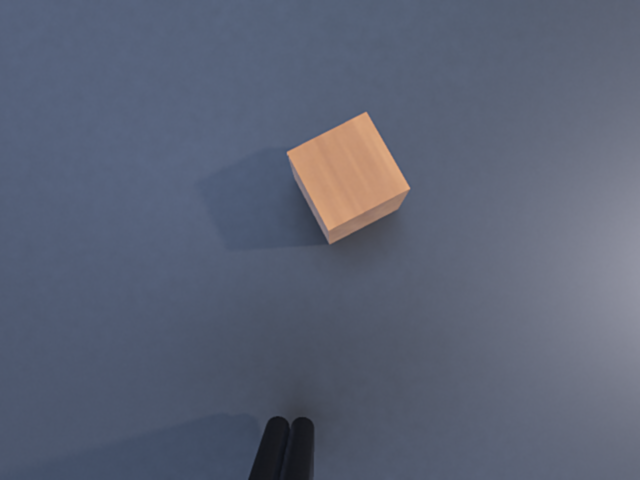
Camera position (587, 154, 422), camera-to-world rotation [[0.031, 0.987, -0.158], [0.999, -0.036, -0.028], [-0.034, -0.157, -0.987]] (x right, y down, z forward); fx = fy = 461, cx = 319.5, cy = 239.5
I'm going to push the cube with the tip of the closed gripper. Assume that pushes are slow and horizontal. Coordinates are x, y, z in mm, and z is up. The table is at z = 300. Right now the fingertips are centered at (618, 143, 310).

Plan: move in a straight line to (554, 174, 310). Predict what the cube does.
It slides, and turns counterclockwise by about 35° (seen from above).

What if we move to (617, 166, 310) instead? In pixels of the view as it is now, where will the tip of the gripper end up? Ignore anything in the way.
(392, 446)
